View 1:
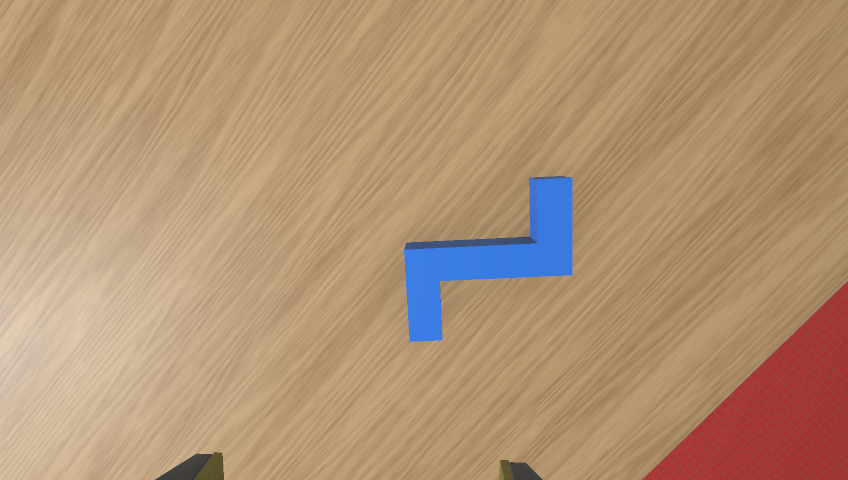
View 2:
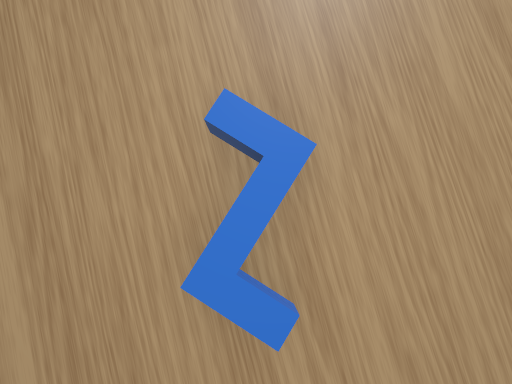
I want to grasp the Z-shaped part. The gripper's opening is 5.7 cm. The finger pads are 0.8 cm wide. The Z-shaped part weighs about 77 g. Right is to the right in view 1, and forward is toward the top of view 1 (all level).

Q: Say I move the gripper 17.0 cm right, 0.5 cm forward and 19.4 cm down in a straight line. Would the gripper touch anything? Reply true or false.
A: false
